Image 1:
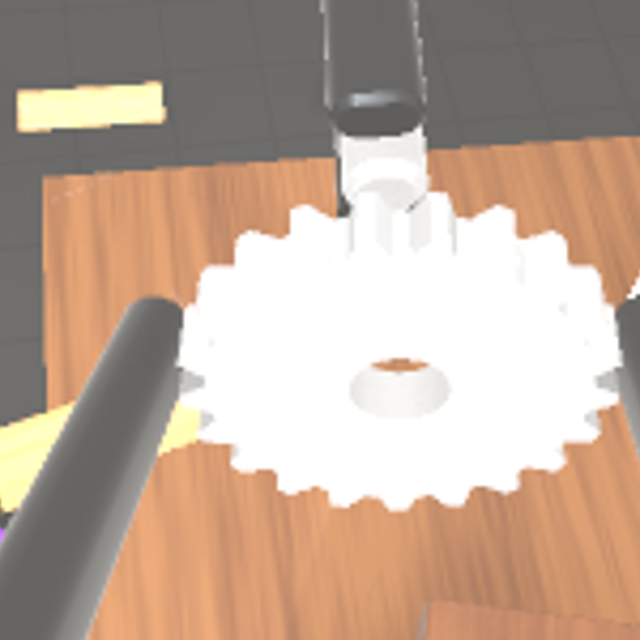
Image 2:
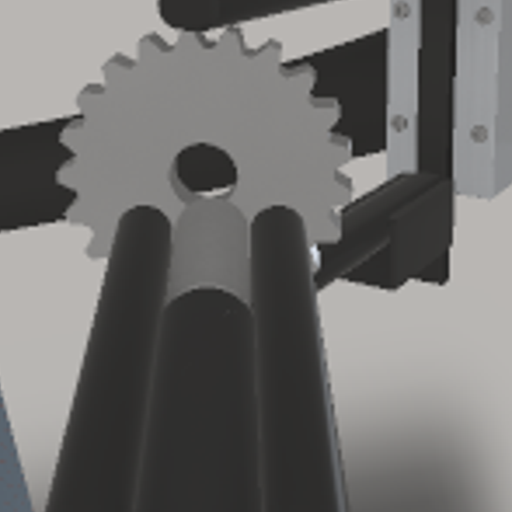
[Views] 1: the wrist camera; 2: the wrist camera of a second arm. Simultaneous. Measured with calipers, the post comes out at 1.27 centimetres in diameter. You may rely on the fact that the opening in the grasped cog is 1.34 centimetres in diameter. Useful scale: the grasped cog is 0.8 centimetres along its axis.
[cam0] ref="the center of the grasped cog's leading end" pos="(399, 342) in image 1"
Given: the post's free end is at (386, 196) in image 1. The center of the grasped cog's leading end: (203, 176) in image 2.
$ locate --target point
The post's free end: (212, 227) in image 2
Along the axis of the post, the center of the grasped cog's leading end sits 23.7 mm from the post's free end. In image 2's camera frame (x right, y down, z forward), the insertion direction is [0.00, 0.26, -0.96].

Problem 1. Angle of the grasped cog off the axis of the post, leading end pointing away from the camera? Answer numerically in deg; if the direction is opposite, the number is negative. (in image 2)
-3.2
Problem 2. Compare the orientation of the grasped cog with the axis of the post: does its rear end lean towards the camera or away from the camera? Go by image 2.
away
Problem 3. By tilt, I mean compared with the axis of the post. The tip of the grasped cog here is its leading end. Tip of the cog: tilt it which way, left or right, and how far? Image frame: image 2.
5.5° to the right
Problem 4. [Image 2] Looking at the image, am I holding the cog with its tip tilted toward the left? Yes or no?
Yes
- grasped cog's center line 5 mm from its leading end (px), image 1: (400, 372)
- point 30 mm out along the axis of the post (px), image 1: (400, 374)
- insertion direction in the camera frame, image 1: [-0.08, -0.74, 0.67]
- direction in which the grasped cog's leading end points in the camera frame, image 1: [-0.02, -0.68, 0.74]
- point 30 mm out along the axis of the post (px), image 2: (214, 166)
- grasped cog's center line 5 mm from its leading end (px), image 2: (206, 168)
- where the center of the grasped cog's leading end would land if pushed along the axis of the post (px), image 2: (199, 226)
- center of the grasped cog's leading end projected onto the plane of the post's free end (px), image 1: (388, 205)
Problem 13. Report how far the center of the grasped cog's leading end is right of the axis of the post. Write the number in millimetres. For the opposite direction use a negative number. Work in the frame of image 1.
0
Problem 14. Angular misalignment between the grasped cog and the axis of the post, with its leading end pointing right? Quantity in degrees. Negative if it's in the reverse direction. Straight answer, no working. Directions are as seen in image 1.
3.4
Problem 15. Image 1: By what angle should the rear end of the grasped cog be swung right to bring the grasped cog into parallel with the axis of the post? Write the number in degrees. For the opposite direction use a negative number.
3.4
